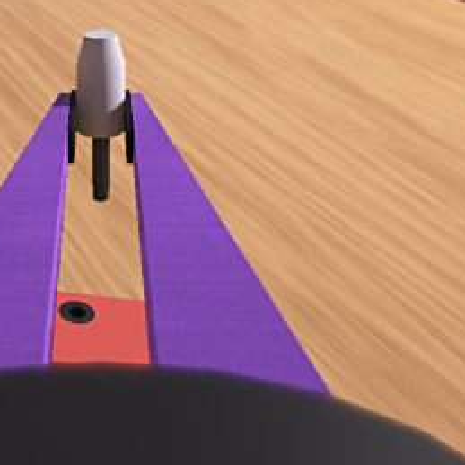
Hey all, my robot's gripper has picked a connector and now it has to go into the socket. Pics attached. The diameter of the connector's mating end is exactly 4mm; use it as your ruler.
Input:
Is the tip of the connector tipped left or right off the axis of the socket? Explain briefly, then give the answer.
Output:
Tip at x=100, y=199
30 mm back along its center line: x=100, y=79
If it were straight, that would be at x=122, y=81
The difference has a component of 21.6 px left
At about 4.51 px/mm, that's 21.6 / 4.51 = 4.8 mm
Its back end leans asin(4.8 / 30) = 9° that way, so its tip points right
Answer: Right

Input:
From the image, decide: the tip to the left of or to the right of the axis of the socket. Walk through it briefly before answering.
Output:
Tip at x=100, y=199, socket at x=76, y=312
Gap along the axis ≈ 32.2 mm
Pushed straight in, it lands at x=79, y=311
Its miss has a component of 3.0 px right
Scale that way ≈ 4.0 px/mm
Offset = 3.0 / 4.0 = 0.8 mm
Answer: Right

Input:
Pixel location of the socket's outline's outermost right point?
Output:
x=85, y=313

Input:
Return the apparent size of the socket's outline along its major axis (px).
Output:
18 px

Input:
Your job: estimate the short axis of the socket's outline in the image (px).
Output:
11 px

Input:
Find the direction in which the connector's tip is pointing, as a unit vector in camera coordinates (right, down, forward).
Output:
[0.00, 0.93, 0.37]

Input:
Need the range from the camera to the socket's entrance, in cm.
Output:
20.6 cm

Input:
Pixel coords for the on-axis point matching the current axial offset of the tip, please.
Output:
x=97, y=199
